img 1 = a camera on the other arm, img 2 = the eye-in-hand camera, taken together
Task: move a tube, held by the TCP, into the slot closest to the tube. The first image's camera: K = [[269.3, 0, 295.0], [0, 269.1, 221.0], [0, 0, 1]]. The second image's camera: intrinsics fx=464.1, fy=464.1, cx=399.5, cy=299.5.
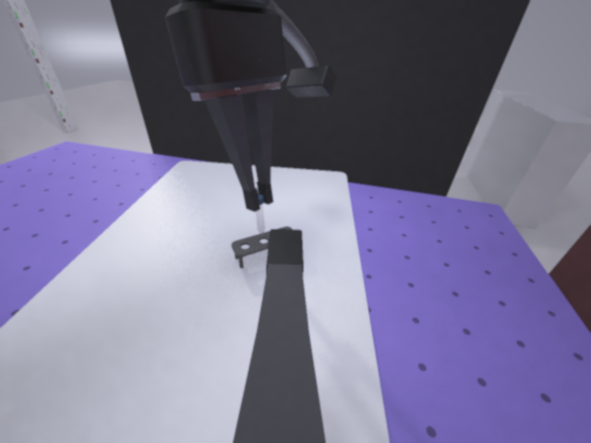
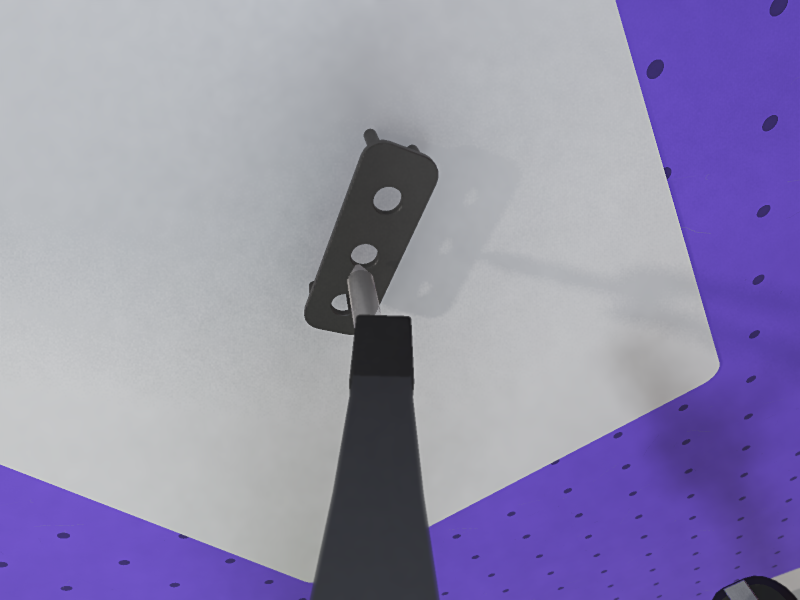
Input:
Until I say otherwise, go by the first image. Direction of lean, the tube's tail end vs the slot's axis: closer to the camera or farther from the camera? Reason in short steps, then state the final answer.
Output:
If it were straight, the tube would be seen about 51° from end-on
It's seen about 49° from end-on
Its tail end leans 51 - 49 = 2° closer to the camera, so its leading end points farther from the camera
So: closer

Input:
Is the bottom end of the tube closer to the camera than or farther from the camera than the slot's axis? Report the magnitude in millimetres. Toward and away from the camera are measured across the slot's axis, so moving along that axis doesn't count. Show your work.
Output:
The first image: leading end at [261, 234], slot at [263, 240]
The second image: leading end at [357, 266], slot at [364, 256]
Let g be the gap along the axis, d the offset away from the first image's camera, and s the offset to the right in the first image
s ≈ -2.1 mm
In the first image it looks 7.3 mm out along the axis: 0.77 g + 0.64 d = 7.3
In the second image it looks 3.1 mm out along the axis: 0.52 g - 0.68 d - 0.51 s = 3.1
Solving: g = 7.3 mm, d = 2.6 mm
So: farther, 2.6 mm

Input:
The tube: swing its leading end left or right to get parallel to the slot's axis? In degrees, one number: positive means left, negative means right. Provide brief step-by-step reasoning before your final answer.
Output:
Leading end at [261, 234]
30 mm back along its center line: [259, 214]
If it were straight, that would be at [260, 213]
The difference has a component of 1.2 px left
At about 0.88 px/mm, that's 1.2 / 0.88 = 1.4 mm
Its tail end leans asin(1.4 / 30) = 3° that way, so its leading end points right
So: 3
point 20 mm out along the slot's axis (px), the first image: [263, 227]
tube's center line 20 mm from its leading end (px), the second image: [364, 301]
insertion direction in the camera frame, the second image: [-0.18, -0.59, 0.79]
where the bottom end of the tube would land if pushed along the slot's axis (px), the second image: [355, 256]
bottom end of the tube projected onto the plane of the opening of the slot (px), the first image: [261, 238]

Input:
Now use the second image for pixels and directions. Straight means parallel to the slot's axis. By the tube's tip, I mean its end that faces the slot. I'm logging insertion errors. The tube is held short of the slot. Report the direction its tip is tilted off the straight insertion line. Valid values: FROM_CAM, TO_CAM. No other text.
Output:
TO_CAM

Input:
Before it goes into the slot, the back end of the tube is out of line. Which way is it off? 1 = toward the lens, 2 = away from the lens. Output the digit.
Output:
2
